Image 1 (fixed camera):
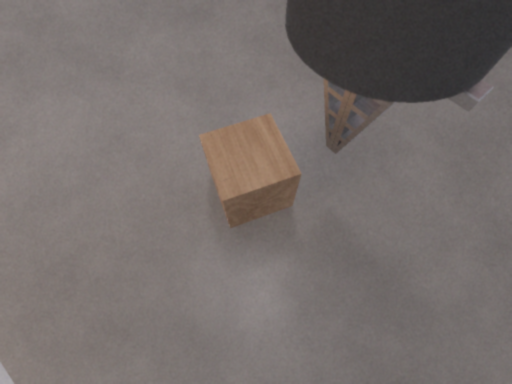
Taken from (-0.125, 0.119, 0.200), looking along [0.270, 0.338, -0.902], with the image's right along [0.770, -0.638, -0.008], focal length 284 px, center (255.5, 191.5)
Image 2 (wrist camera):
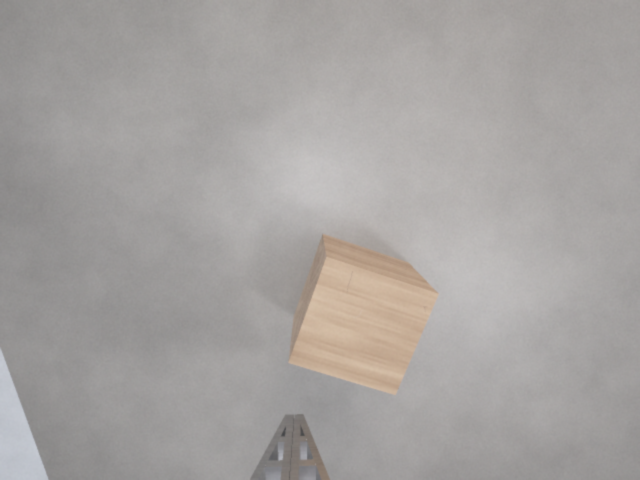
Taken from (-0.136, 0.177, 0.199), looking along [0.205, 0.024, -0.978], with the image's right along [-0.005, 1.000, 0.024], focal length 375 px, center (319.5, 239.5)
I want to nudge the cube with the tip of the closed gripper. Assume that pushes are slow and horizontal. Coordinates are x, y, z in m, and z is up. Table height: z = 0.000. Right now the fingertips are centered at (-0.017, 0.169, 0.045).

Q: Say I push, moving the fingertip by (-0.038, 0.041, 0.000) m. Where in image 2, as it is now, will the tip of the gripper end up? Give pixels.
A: (386, 346)

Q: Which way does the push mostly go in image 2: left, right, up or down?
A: right

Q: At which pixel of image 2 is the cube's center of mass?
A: (355, 306)

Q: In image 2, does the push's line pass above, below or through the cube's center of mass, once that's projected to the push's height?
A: Below it

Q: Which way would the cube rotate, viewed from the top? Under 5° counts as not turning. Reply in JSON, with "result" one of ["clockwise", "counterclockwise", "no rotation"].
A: {"result": "counterclockwise"}
